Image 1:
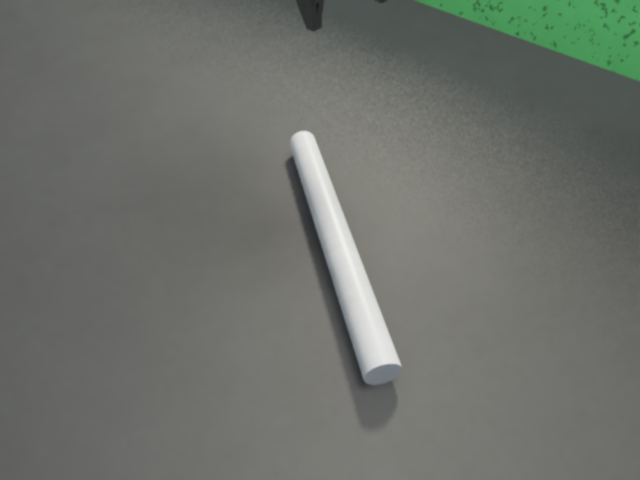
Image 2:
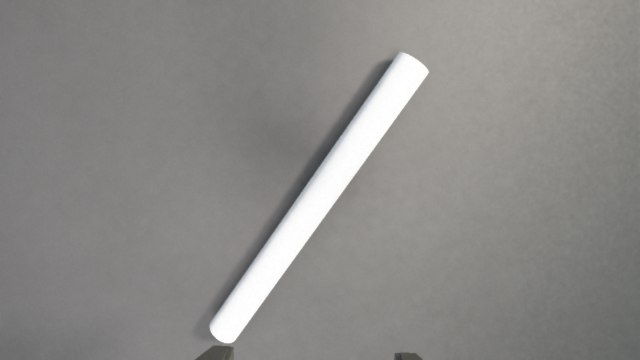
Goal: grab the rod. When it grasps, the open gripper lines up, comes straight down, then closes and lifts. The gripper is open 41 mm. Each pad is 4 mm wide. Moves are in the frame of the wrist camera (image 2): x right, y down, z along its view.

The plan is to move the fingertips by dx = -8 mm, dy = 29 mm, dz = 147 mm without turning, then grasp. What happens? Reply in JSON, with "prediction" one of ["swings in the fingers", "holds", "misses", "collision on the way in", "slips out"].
{"prediction": "collision on the way in"}

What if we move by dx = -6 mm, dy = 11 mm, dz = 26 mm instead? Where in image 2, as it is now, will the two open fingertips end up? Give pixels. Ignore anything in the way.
[233, 348] and [358, 353]

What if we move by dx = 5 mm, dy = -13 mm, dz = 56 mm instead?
[278, 257] and [378, 260]
